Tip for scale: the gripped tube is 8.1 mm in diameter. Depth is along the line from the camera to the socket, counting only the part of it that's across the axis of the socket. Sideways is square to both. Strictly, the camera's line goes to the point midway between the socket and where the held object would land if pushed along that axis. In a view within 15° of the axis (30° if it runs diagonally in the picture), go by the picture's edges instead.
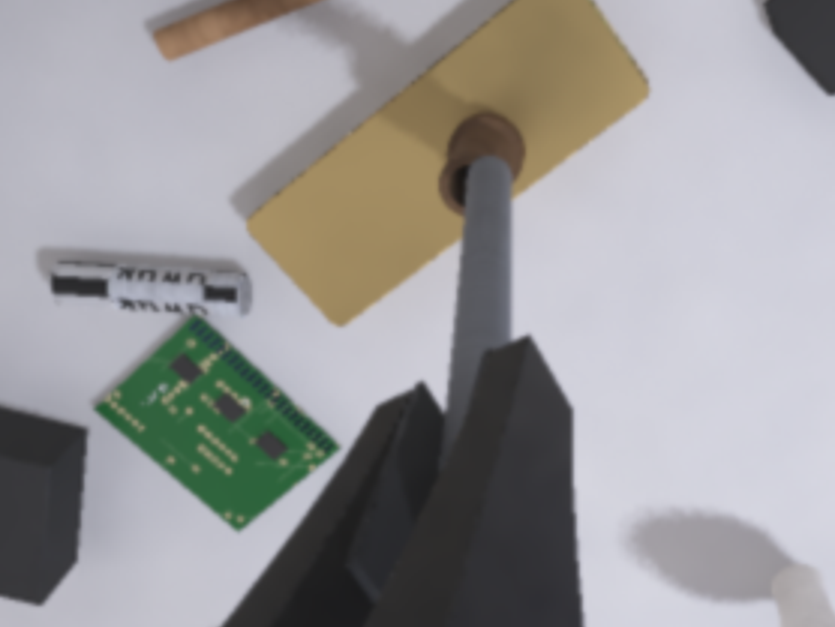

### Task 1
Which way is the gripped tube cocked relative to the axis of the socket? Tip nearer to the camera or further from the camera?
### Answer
nearer

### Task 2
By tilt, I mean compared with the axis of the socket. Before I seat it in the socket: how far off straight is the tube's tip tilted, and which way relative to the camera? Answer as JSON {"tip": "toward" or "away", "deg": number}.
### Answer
{"tip": "toward", "deg": 4}

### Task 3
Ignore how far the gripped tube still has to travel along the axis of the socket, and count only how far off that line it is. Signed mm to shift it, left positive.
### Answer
2.5 mm

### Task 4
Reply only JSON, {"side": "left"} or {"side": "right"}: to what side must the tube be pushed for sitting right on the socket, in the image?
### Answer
{"side": "left"}

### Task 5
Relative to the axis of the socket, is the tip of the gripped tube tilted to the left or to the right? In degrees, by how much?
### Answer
left, 7°

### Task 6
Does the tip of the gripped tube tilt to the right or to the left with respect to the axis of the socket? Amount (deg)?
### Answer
left, 7°

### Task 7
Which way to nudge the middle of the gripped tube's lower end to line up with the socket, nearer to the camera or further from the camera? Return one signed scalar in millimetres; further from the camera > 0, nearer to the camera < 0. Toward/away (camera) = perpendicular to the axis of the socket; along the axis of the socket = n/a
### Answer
+3.9

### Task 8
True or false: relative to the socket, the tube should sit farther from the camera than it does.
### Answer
True
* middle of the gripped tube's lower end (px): (489, 177)
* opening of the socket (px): (470, 187)
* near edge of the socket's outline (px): (479, 167)
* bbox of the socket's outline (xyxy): [448, 164, 492, 208]
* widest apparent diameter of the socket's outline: 45 px
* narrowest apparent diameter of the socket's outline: 42 px
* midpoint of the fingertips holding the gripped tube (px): (475, 402)
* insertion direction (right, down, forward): [0.02, -0.45, 0.89]
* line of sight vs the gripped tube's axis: 21°
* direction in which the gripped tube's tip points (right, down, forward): [-0.07, -0.55, 0.83]
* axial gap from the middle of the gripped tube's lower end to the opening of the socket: 1.7 mm
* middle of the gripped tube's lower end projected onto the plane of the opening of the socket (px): (490, 174)
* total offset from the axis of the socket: 4.7 mm
